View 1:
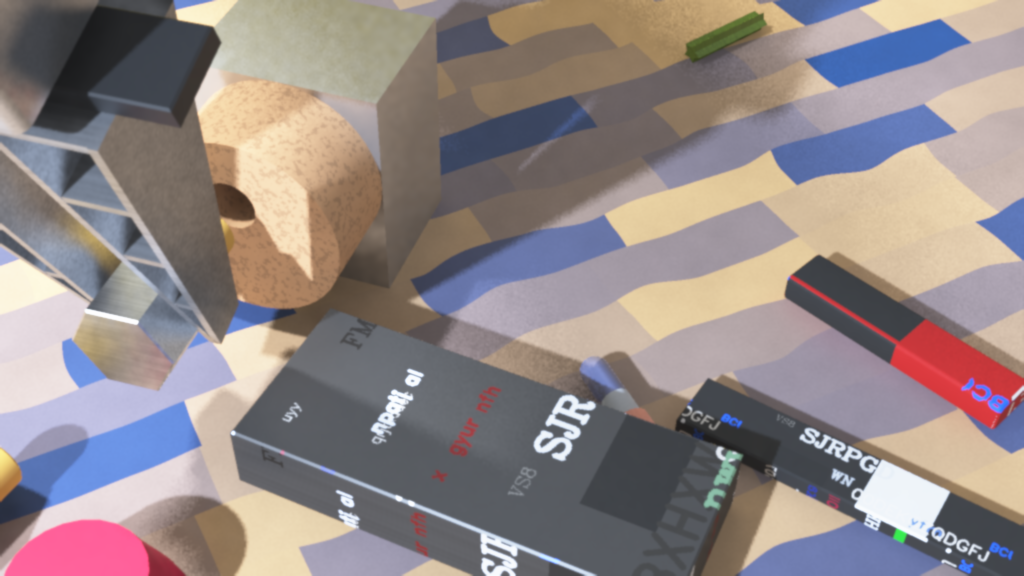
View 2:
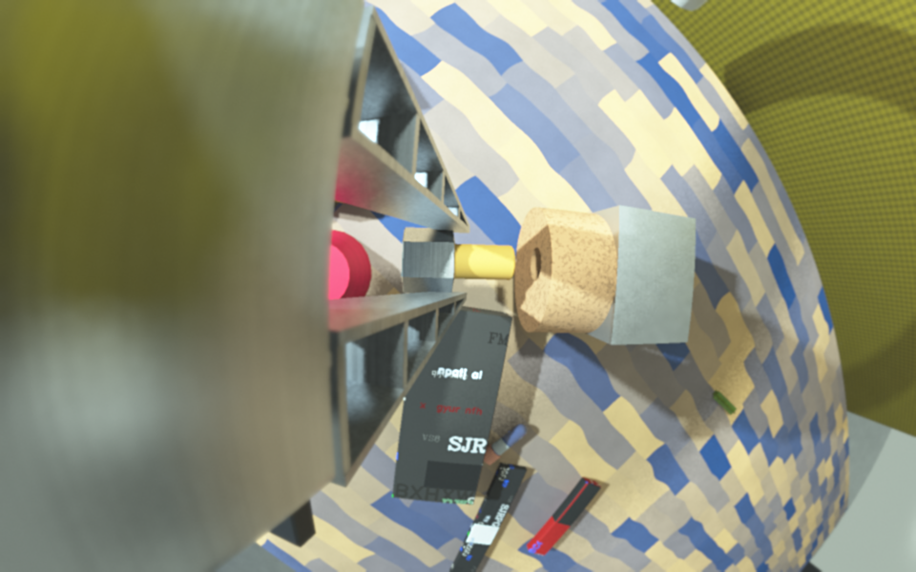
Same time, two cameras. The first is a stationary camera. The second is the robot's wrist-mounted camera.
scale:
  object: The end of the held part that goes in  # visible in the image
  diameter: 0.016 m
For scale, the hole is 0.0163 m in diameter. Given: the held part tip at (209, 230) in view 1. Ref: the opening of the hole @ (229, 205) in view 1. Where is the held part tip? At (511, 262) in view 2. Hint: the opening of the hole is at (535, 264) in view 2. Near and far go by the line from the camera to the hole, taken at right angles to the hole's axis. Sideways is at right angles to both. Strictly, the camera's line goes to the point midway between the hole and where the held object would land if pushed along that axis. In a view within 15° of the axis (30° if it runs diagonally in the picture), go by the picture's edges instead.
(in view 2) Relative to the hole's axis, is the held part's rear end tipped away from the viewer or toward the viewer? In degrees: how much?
0°
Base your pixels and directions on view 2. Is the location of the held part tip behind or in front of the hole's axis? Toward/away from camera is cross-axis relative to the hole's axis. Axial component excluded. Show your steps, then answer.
View 2: tip at (511, 262), hole at (535, 264)
View 1: tip at (209, 230), hole at (229, 205)
Let g be the gap along the axis, d the offset away from view 2's camera, and s the offset downward in view 2
s ≈ 0.0 mm
In view 2 it looks 11.3 mm out along the axis: 0.95 g + 0.3 d = 11.3
In view 1 it looks -0.4 mm across the axis (right is positive): 0.55 d + 0.84 s = -0.4
Solving: g = 12.1 mm, d = -0.7 mm
So: In front
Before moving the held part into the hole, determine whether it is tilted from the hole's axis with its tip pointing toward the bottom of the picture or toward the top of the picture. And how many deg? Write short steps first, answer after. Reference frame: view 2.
Tip at (511, 262)
30 mm back along its center line: (446, 261)
If it were straight, that would be at (446, 259)
The difference has a component of 1.5 px toward the bottom of the picture
At about 2.2 px/mm, that's 1.5 / 2.2 = 0.7 mm
Its rear end leans asin(0.7 / 30) = 1° that way, so its tip points toward the top of the picture
So: Up, 1°
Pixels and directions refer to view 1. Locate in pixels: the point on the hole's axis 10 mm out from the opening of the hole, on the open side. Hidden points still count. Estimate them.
(213, 227)
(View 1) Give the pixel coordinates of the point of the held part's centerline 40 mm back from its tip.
(140, 326)
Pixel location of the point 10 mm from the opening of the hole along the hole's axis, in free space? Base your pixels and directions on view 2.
(515, 263)
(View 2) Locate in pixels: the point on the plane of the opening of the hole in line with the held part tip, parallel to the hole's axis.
(536, 264)
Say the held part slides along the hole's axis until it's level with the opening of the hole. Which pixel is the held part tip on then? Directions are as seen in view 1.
(229, 203)
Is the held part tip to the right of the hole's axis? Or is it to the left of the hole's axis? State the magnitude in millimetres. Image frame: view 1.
Left, 0.4 mm
